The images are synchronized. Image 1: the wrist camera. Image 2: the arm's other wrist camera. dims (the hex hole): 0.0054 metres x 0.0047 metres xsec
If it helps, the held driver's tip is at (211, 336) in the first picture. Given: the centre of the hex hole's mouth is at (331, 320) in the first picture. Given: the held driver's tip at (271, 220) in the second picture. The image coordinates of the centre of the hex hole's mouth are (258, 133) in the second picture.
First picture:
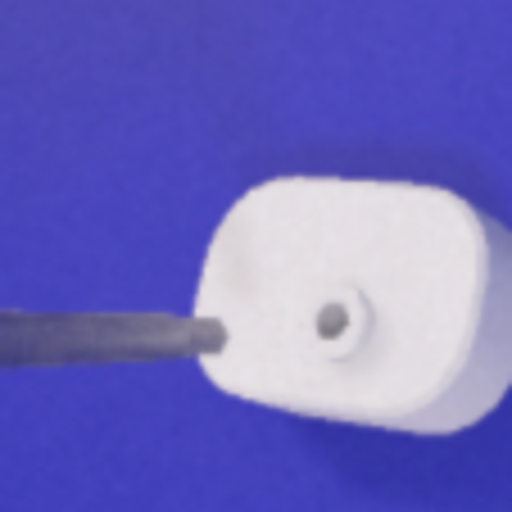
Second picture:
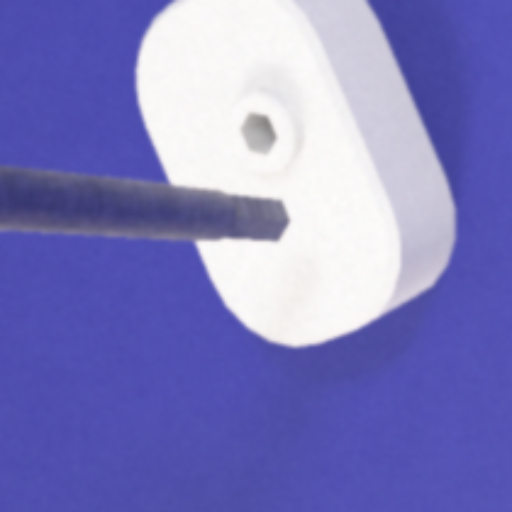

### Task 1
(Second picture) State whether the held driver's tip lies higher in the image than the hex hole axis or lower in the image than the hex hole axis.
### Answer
Lower

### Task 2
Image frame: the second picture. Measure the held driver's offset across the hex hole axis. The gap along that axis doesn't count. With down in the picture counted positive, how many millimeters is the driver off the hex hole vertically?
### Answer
9 mm

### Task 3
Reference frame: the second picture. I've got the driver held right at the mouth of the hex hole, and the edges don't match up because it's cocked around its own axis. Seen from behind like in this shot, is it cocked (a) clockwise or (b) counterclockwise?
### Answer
b

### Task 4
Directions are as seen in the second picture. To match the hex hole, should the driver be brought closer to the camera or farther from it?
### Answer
Farther

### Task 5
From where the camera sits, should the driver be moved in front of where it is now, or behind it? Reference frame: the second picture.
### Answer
behind

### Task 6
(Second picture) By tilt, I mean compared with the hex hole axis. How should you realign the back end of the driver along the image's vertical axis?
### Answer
Tilt it down

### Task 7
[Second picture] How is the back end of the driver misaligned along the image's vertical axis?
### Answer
Tilted up

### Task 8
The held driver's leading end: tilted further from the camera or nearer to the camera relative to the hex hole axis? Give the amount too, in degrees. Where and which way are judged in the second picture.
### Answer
Further, 11°

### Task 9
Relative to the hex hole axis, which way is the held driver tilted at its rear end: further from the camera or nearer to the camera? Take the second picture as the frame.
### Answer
Nearer

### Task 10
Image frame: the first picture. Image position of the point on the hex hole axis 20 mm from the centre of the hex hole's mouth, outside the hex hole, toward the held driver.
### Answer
(223, 276)

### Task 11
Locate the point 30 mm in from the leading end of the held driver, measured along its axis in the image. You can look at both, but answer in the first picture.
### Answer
(63, 339)

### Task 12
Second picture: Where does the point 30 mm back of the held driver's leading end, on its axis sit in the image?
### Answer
(77, 204)

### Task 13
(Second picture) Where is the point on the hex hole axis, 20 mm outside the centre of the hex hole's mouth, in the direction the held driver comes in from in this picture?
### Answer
(129, 177)

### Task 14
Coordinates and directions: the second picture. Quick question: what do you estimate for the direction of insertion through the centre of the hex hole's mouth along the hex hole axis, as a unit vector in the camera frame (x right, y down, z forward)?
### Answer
[0.48, -0.20, 0.85]

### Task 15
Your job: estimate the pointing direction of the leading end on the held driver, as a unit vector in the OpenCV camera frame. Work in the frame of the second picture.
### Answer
[0.39, 0.12, 0.91]

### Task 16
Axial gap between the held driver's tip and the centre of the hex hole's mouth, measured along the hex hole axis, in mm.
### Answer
9 mm

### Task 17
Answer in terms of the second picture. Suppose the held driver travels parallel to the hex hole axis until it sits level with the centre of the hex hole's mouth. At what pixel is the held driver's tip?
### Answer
(324, 197)

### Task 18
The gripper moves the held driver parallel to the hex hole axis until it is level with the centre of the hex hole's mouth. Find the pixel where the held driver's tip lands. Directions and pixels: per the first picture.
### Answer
(260, 353)

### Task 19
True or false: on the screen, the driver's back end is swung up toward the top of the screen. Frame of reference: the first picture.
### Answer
False

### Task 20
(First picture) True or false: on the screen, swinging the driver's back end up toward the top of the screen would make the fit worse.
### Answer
False

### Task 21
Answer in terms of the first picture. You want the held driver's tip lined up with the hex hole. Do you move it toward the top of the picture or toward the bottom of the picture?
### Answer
Up

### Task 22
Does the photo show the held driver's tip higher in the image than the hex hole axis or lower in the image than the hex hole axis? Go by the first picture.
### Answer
Lower

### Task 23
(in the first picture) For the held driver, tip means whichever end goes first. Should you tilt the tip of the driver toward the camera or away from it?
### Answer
toward

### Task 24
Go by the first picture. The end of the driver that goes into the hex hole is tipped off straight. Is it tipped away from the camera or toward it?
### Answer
away
